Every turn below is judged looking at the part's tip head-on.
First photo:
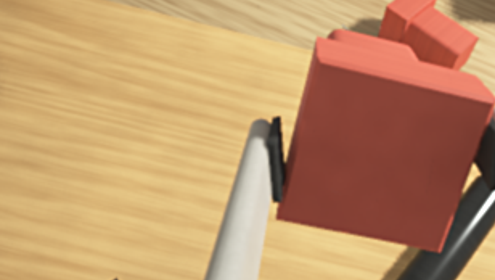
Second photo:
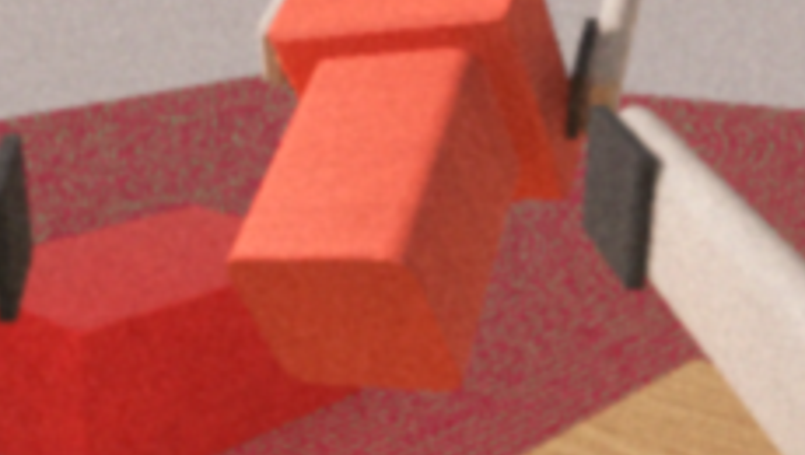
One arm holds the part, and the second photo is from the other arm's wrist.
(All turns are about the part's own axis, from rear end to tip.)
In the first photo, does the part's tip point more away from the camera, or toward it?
Away
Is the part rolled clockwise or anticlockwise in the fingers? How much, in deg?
17 deg anticlockwise
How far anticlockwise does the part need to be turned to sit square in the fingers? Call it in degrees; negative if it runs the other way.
-17
